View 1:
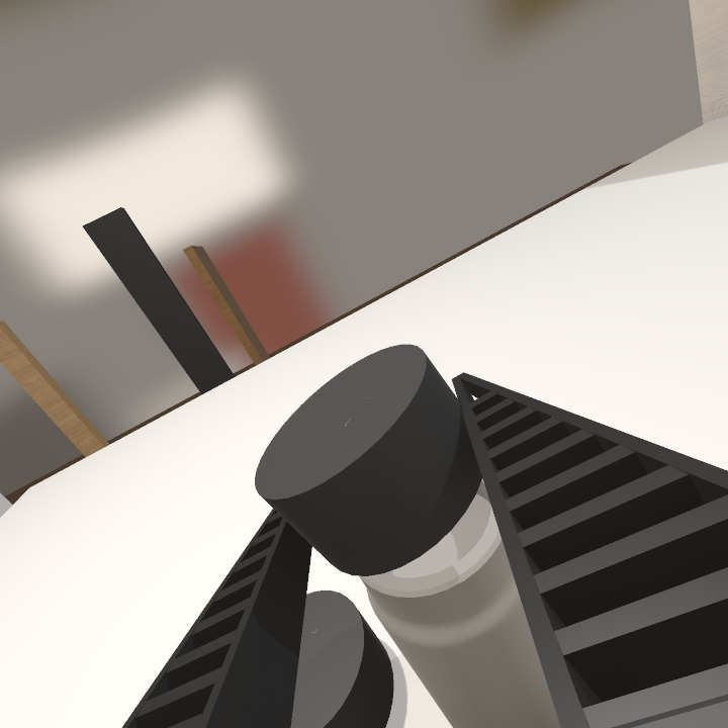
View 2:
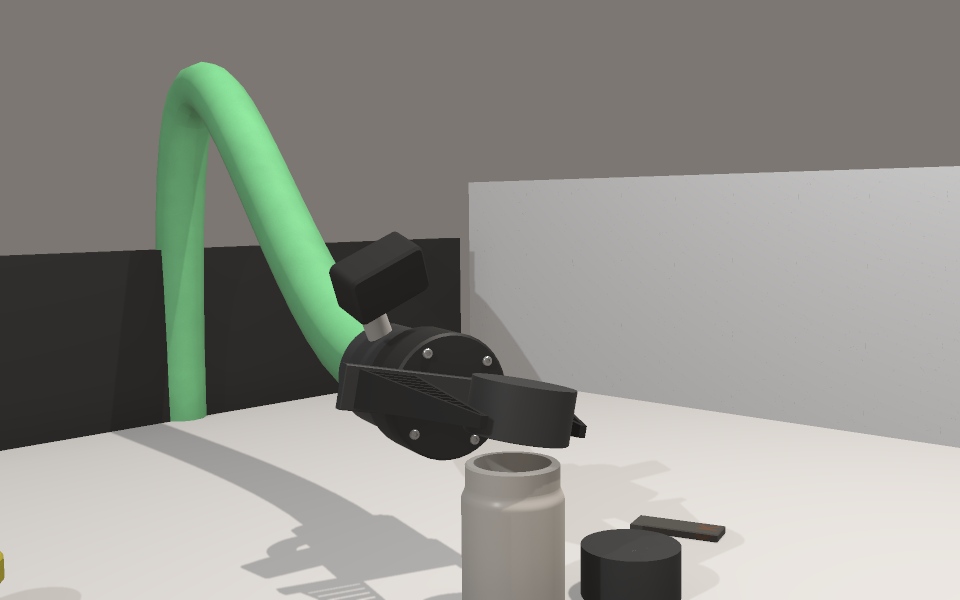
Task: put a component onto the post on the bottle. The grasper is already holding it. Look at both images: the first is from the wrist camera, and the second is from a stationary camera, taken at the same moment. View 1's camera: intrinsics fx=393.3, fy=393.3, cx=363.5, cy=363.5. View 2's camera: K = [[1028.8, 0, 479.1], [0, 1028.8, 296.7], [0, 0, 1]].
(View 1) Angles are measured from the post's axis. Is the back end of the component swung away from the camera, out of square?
Yes
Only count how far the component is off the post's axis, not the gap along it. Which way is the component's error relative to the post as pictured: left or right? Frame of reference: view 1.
Left
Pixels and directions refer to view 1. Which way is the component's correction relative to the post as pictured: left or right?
Right
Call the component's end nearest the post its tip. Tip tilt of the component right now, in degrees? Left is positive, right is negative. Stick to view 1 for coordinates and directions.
-10.4°
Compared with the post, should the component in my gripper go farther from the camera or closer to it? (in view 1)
It should go closer to the camera.
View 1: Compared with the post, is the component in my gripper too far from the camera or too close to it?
It's too far from the camera.
